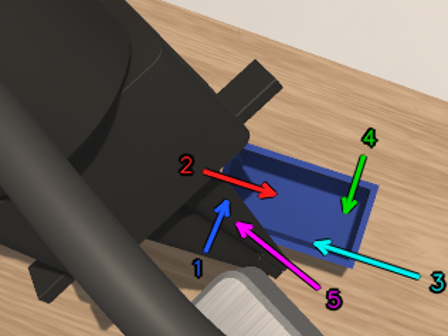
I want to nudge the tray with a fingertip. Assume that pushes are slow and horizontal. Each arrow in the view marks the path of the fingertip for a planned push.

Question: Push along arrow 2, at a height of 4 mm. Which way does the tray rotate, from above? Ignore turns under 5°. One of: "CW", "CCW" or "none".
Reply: none
